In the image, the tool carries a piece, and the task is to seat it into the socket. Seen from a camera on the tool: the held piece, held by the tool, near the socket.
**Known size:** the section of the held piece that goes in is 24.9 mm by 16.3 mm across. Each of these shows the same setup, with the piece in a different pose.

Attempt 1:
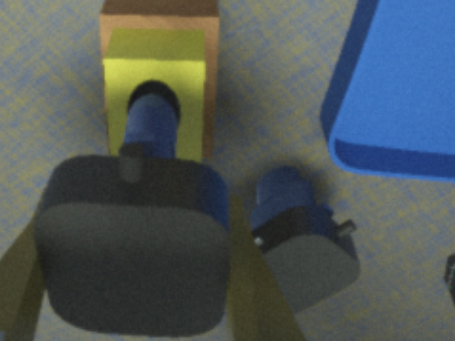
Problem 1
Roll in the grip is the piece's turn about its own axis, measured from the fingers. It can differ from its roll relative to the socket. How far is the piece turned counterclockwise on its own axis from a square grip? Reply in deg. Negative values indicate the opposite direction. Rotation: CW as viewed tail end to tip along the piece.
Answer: 0.0
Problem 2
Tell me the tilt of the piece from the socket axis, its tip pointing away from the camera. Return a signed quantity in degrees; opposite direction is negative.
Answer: 0.0
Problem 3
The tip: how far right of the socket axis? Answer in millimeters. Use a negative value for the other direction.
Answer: 0
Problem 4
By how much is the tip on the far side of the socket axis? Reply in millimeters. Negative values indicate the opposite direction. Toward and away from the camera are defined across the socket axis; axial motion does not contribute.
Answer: 0

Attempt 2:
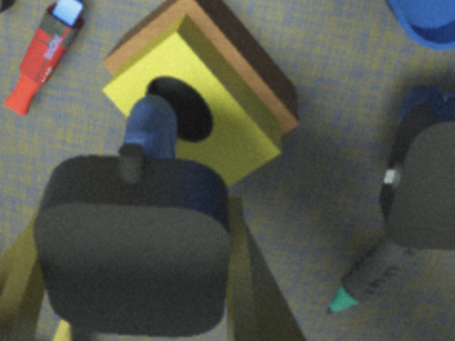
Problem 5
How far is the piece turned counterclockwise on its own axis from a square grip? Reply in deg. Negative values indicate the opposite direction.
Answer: 0.0
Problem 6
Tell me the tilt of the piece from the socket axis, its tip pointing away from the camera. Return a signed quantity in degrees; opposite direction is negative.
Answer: -5.9
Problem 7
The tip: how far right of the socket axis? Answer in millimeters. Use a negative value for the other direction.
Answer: -6
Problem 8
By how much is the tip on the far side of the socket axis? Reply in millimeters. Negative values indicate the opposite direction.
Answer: 8

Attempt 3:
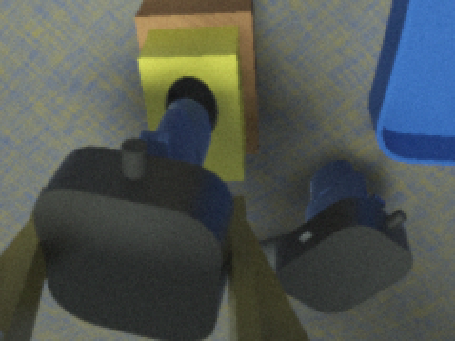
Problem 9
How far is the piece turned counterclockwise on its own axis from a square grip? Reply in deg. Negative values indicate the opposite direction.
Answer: -0.1
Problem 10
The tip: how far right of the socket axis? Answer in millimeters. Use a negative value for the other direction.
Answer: 0
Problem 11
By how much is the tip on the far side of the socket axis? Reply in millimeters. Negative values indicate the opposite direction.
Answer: 0

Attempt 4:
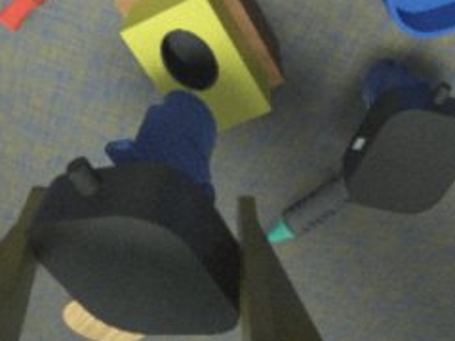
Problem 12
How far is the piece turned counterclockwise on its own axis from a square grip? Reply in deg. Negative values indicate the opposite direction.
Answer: 26.3
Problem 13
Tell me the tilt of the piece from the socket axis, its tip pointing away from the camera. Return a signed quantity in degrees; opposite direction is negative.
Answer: -5.8
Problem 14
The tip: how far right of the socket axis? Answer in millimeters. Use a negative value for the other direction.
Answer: 2
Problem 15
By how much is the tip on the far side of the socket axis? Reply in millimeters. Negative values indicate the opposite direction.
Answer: 7

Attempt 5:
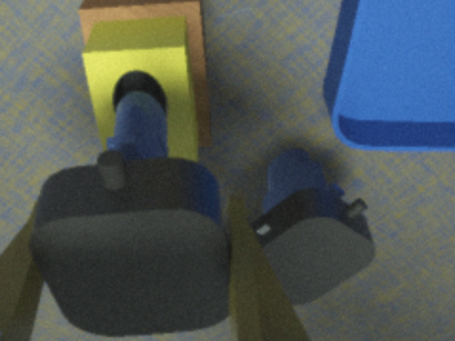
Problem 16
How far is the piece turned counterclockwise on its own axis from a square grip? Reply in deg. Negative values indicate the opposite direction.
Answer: 8.6
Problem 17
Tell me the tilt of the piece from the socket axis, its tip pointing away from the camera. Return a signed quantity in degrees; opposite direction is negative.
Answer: -1.2
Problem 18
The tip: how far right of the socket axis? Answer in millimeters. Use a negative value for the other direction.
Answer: 1
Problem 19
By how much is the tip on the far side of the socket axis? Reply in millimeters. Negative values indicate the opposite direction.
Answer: 3

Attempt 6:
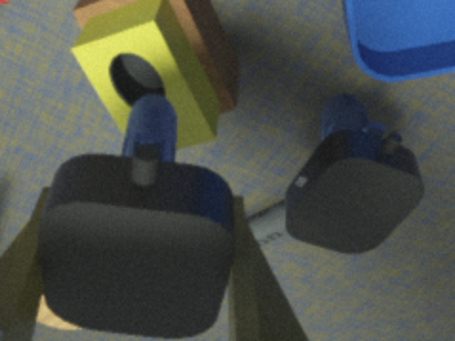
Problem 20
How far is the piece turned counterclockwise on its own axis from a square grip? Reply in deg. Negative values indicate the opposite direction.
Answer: -5.9
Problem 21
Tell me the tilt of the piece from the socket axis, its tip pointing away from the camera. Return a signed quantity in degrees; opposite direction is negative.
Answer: 3.9
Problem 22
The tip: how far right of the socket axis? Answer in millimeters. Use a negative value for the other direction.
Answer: 9
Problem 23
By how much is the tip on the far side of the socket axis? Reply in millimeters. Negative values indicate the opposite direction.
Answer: 1

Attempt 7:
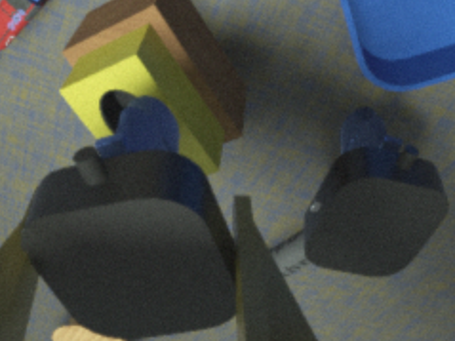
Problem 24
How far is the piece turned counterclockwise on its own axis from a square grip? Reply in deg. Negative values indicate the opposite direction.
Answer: 19.1
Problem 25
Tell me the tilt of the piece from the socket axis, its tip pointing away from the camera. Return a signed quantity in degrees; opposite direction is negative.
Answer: 3.5
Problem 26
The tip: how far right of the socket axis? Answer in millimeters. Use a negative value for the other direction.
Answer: 8
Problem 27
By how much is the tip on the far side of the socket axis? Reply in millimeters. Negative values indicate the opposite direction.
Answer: -5

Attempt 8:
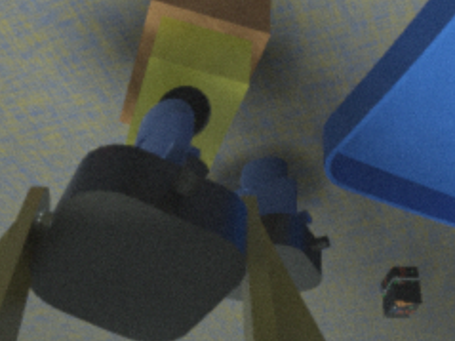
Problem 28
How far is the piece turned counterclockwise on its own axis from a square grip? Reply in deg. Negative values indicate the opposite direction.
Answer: -26.5
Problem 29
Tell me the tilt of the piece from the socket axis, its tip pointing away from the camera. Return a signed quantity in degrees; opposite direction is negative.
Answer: 10.7
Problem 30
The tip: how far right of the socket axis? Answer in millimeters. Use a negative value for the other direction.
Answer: -4
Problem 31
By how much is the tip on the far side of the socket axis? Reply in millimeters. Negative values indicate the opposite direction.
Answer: 0
